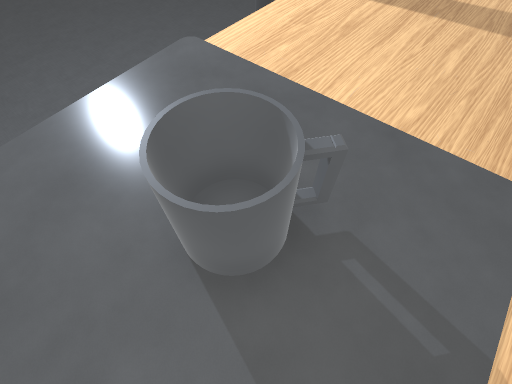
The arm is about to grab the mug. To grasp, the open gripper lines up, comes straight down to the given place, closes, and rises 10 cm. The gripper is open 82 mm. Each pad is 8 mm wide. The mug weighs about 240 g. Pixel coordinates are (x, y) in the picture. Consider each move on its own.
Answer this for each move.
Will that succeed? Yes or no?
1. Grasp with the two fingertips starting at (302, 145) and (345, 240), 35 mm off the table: Yes
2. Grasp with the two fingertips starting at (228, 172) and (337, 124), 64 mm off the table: Yes
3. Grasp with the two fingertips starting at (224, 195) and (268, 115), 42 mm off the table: Yes
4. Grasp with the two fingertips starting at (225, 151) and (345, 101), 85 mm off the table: Yes
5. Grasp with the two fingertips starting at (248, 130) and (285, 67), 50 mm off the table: No
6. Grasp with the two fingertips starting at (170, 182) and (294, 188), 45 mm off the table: No
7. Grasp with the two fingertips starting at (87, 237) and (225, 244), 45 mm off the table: No
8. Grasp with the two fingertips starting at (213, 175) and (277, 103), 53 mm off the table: Yes
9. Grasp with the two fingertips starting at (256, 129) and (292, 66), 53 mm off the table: No
